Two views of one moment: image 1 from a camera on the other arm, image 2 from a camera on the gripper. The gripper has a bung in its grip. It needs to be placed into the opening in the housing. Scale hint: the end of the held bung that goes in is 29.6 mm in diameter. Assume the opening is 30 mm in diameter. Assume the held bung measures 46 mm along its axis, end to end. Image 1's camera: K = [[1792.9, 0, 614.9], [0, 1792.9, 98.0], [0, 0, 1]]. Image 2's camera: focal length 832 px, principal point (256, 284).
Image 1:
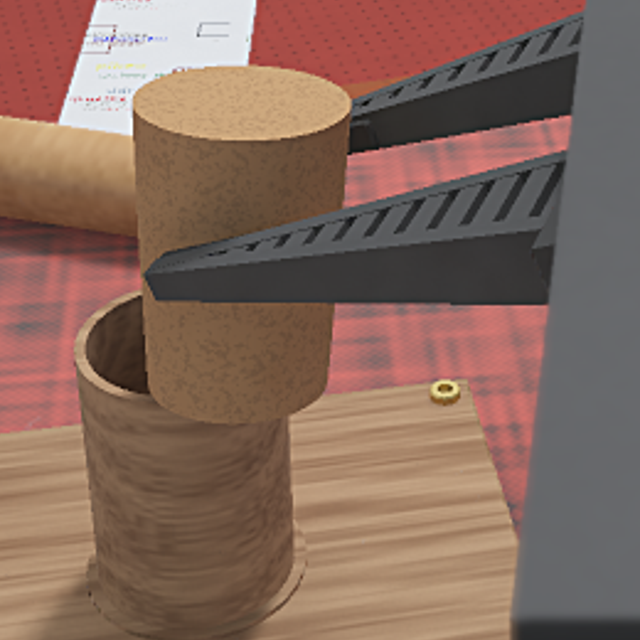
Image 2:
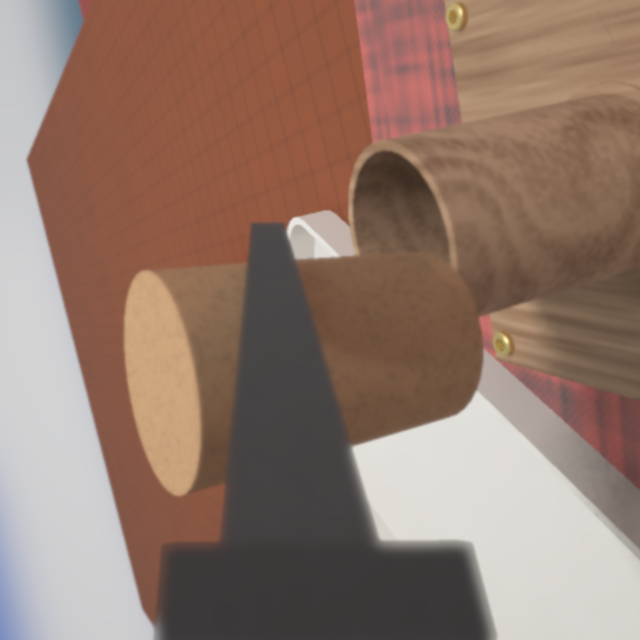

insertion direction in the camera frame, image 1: [-0.05, 0.88, 0.47]

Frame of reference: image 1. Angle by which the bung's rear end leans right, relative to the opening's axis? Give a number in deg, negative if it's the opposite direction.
4

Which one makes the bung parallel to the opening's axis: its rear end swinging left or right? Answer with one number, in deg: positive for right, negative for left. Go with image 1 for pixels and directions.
-4
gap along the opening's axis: 2.1 mm
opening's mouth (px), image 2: (397, 238)
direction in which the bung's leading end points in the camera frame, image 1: [-0.08, 0.94, 0.34]
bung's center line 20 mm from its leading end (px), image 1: (240, 261)

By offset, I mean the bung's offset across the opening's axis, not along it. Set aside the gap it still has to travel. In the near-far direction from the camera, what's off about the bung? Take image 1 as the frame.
It's too near the camera.

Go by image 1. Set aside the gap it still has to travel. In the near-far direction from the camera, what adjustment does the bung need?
Move it farther from the camera.
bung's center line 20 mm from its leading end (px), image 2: (319, 353)

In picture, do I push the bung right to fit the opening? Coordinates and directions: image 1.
No

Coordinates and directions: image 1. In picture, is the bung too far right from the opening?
Yes
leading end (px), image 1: (238, 378)
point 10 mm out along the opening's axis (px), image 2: (345, 251)

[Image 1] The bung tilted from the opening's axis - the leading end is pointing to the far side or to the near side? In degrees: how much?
8° to the near side

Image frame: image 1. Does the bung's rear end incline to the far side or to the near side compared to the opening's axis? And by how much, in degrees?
8° to the far side
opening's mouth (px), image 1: (181, 338)
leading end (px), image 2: (426, 334)
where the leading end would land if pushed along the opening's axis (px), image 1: (239, 389)
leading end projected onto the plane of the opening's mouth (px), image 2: (437, 331)
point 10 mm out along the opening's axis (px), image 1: (177, 287)
